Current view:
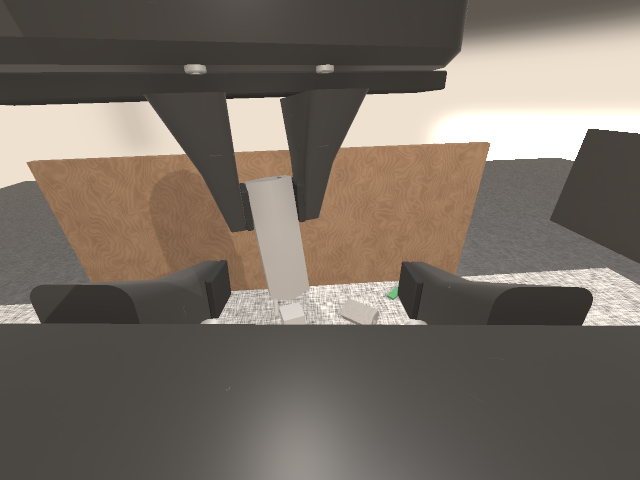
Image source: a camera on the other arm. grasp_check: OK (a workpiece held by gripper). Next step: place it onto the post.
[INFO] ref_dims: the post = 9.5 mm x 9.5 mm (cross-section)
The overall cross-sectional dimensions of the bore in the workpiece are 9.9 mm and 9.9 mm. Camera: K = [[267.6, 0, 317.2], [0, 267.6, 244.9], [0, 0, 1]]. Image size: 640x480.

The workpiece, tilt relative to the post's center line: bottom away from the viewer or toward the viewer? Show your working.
If it were straight, the workpiece would be seen about 52° from end-on
It's seen about 62° from end-on
Its rear end leans 62 - 52 = 10° away from the viewer, so its bottom points toward the viewer
=> toward
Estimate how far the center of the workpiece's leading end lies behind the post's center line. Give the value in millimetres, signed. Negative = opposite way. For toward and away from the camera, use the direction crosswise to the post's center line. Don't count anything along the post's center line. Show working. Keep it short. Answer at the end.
Bottom at (288, 289), post at (291, 311)
Gap along the axis ≈ 10.2 mm
Pushed straight on, it lands at (290, 307)
Its miss has a component of 3.7 px away from the viewer
Scale that way ≈ 1.52 px/mm
Offset = 3.7 / 1.52 = 2.4 mm
=> 2.4
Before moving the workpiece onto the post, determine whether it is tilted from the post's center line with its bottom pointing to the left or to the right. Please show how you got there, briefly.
Bottom at (288, 289)
30 mm back along its center line: (275, 223)
If it were straight, that would be at (281, 226)
The difference has a component of 6.2 px to the left
At about 2.6 px/mm, that's 6.2 / 2.6 = 2.4 mm
Its rear end leans asin(2.4 / 30) = 5° that way, so its bottom points to the right
=> right
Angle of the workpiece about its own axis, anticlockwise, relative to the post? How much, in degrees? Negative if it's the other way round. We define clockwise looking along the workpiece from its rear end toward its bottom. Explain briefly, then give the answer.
Across its bottom, its midline runs from (269, 294) to (306, 284)
Matched to the post, that would run from (269, 294) to (306, 284)
So it's rolled about 0°
=> 0
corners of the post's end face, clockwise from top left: (279, 306), (299, 301), (305, 315), (283, 321)
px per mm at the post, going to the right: 2.3
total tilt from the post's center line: 11°
